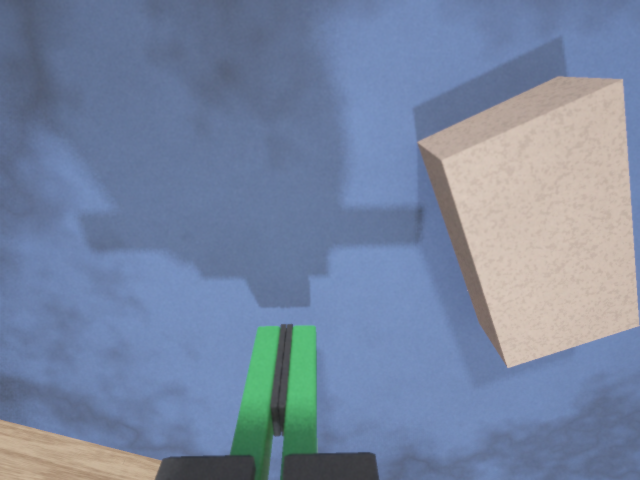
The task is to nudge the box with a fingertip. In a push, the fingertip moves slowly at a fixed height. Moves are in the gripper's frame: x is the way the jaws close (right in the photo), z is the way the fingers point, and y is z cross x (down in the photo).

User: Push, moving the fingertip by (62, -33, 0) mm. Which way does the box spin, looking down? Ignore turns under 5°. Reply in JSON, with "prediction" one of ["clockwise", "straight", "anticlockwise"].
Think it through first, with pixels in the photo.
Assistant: The push goes from (287, 337) to (518, 235).
In the photo, it goes mostly right.
The center of mass is at (530, 235). Projected to the push's height, it's at (539, 242).
The push's line passes above the center of mass.
Pushing right, above the center of mass, turns it clockwise.
Answer: {"prediction": "clockwise"}

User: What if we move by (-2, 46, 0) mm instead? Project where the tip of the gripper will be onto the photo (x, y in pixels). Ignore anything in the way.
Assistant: (290, 433)

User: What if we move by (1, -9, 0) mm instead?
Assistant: (290, 315)
